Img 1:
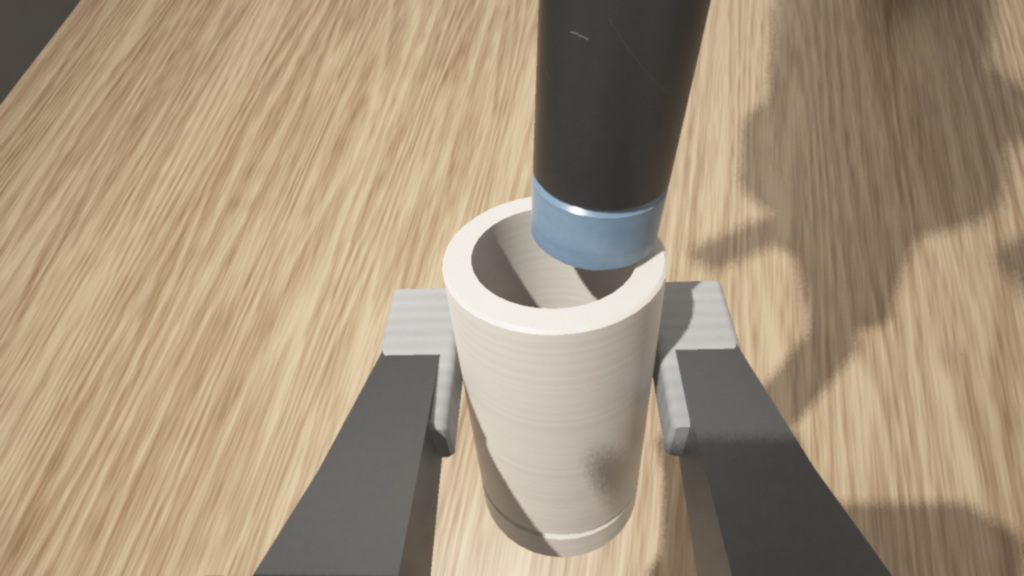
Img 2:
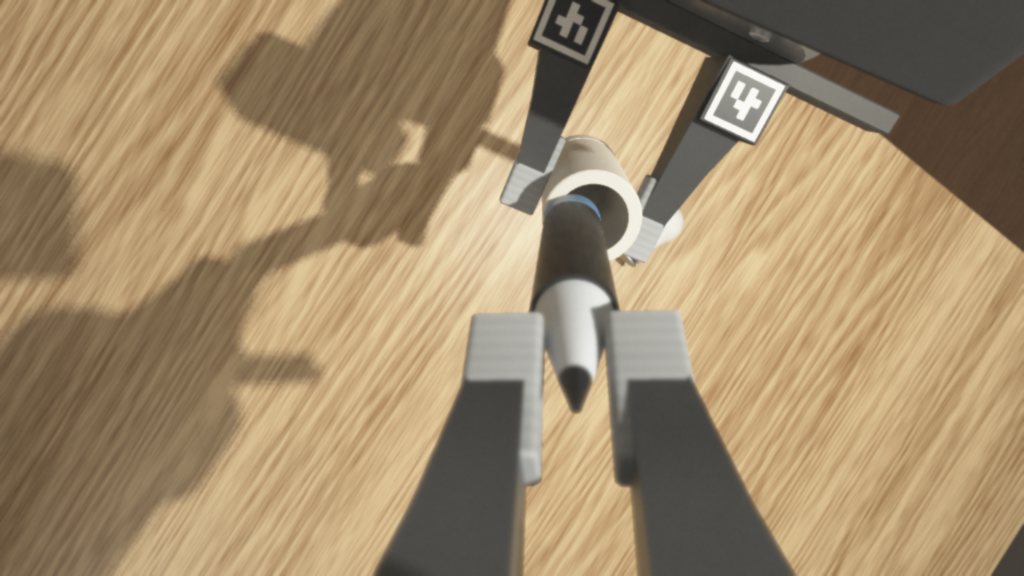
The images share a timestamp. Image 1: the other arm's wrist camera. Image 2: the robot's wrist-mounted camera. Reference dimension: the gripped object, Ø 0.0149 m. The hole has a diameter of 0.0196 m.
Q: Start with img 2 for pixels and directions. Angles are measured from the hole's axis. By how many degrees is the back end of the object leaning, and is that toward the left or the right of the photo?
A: 2°, toward the left.

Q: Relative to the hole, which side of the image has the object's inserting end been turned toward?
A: Right

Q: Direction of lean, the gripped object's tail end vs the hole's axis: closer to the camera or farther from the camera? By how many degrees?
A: 5° closer
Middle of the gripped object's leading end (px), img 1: [592, 234]
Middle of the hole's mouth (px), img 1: [553, 252]
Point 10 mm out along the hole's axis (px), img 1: [551, 178]
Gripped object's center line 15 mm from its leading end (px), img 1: [607, 118]
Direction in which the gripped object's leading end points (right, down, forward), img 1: [-0.01, 0.73, 0.69]
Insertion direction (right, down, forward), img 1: [0.06, 0.76, 0.65]
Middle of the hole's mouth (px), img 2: [591, 219]
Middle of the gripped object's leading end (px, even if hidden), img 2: [571, 221]
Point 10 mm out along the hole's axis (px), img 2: [595, 232]
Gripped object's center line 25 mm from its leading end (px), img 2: [572, 249]
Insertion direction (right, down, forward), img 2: [0.03, -0.42, 0.91]
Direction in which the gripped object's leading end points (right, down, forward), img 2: [0.08, -0.35, 0.93]
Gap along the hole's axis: 0.7 mm
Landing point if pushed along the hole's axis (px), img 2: [571, 220]
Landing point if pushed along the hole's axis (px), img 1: [592, 239]
